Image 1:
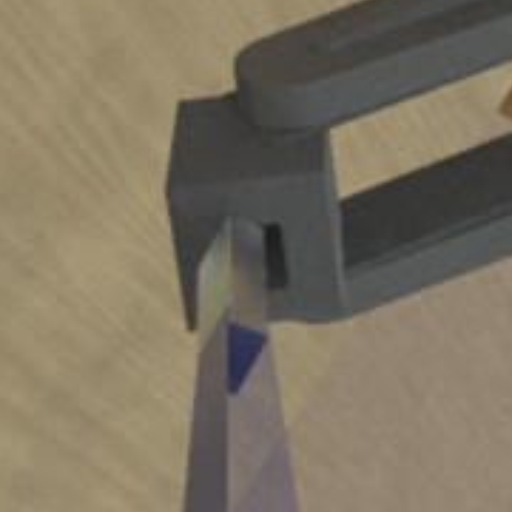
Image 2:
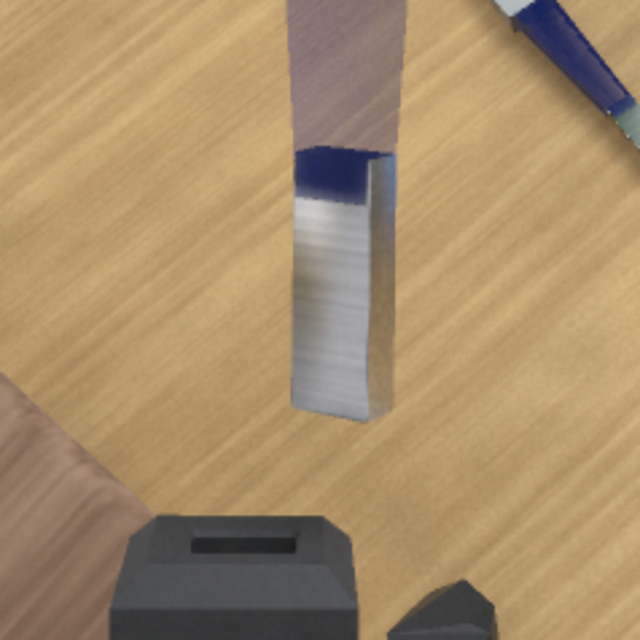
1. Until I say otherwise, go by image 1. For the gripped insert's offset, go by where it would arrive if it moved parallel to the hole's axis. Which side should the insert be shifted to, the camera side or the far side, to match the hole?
The far side, 6.1 mm.
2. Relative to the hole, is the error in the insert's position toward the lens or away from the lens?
Toward the lens
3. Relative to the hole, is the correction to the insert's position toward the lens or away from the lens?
Away from the lens
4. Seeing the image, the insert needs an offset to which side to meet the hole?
The right
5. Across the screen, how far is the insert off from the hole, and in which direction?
2.9 mm to the left
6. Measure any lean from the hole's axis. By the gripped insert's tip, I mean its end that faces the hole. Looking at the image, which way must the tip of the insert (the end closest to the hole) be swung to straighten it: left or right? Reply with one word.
right
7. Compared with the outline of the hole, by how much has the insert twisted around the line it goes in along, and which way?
Clockwise, 34°.
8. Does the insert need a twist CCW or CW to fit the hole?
It needs a 34° twist CCW.
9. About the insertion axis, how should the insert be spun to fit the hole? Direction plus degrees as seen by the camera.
CCW 34°
